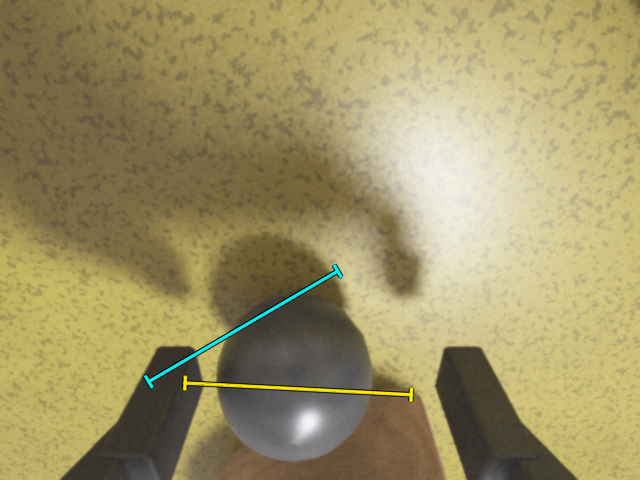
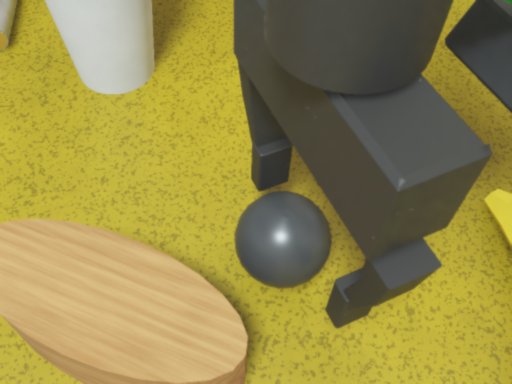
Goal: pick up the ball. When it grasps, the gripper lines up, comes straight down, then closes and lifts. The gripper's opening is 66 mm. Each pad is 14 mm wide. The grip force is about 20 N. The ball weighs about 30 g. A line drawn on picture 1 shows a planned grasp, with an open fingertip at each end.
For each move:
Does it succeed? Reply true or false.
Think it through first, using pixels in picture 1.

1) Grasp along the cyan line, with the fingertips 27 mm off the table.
Open fingertips: [148, 381] and [337, 271]
Way in: clear.
The fingers overlap it by 9 mm from their tips.
They only catch its edge, so the first finger pushes it aside.
Answer: false
